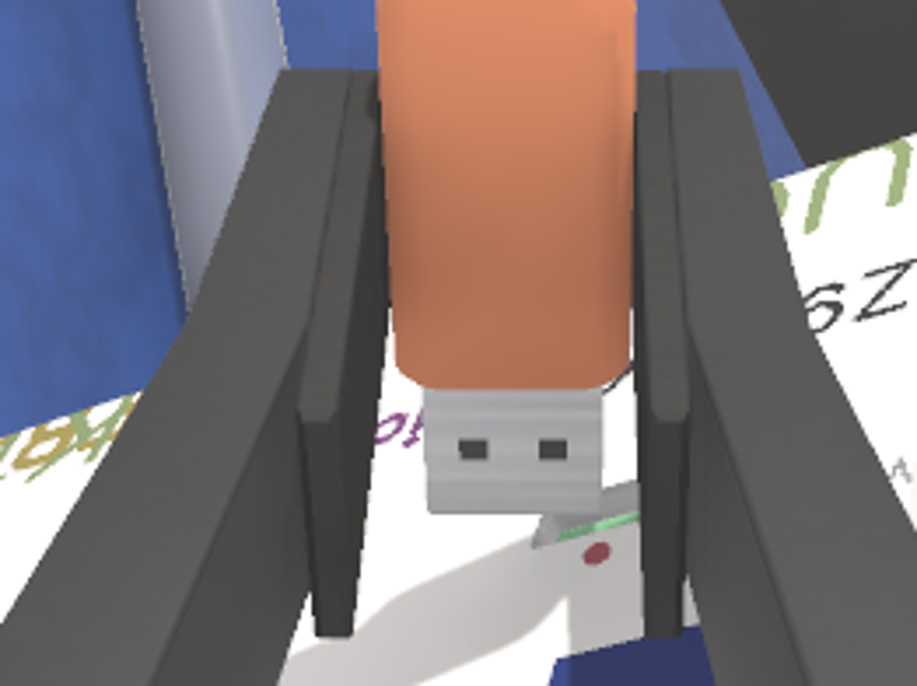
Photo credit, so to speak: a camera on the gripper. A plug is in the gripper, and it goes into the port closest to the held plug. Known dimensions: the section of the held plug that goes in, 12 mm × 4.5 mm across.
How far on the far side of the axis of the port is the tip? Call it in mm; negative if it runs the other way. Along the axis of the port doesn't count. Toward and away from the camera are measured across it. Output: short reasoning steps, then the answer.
Tip at (515, 494), port at (614, 505)
Gap along the axis ≈ 5.0 mm
Pushed straight in, it lands at (548, 548)
Its miss has a component of 1.0 px to the near side
Scale that way ≈ 7.17 px/mm
Offset = 1.0 / 7.17 = 0.1 mm
So: -0.1

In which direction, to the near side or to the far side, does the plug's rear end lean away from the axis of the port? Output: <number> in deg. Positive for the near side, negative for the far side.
+15

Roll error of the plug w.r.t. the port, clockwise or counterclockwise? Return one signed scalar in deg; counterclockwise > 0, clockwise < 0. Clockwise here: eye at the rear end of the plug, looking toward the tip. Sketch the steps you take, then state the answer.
Across its tip, its midline runs from (428, 494) to (602, 494)
Matched to the port, that would run from (431, 482) to (600, 507)
So it's rolled about 13° counterclockwise
So: +13

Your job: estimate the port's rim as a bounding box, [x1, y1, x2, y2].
[528, 460, 701, 550]

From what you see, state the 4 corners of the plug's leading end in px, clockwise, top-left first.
(429, 474), (601, 474), (602, 516), (426, 516)

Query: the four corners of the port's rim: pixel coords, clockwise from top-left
(544, 503), (701, 460), (688, 507), (528, 550)

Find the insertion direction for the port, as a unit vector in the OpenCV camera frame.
[0.46, 0.79, 0.40]

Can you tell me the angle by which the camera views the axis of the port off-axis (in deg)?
60

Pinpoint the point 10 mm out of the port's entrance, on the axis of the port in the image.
(548, 396)

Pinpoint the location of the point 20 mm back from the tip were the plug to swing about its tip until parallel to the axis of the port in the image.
(371, 266)

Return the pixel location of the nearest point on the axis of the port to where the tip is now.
(581, 452)
